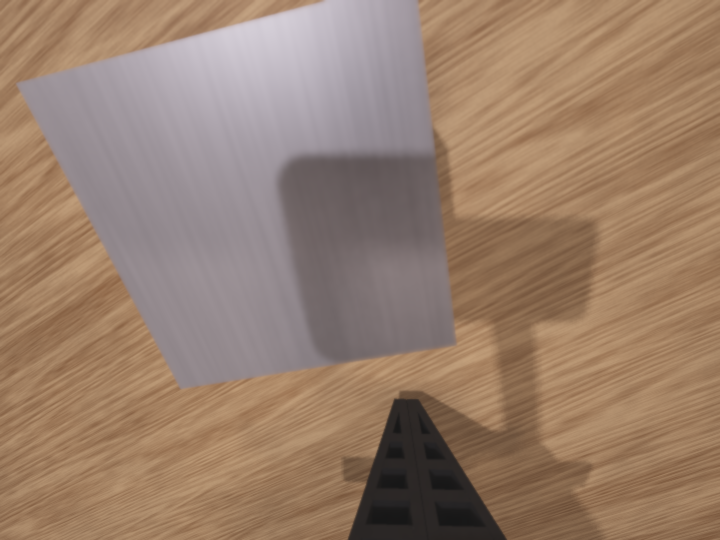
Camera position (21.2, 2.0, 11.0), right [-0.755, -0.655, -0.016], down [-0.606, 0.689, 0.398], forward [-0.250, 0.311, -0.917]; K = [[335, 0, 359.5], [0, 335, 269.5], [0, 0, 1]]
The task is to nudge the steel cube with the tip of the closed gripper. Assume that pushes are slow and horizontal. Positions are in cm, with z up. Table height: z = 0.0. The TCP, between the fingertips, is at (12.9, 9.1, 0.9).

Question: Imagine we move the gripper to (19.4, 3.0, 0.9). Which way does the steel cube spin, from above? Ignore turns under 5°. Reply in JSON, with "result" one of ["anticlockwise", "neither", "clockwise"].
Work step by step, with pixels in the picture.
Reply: The push goes from (404, 415) to (391, 194).
In the picture, it goes mostly up.
The center of mass is at (299, 198). Projected to the push's height, it's at (311, 185).
The push's line passes right of the center of mass.
Pushing up, right of the center of mass, turns it counterclockwise.
Answer: {"result": "anticlockwise"}
